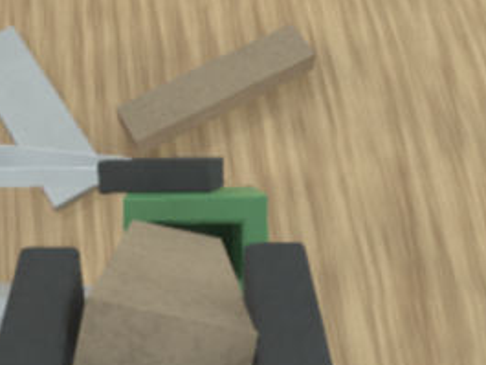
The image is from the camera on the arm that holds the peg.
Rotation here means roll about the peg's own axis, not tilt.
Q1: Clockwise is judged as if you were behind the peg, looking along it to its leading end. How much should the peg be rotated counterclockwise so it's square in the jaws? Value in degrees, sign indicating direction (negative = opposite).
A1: +14
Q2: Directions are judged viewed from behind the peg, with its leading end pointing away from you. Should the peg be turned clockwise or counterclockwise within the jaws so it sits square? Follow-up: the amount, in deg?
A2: Counterclockwise, 14°
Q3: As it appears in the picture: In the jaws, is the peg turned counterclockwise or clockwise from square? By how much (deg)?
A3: Clockwise, 14°
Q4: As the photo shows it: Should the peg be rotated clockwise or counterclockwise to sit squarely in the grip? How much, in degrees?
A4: Counterclockwise, 14°
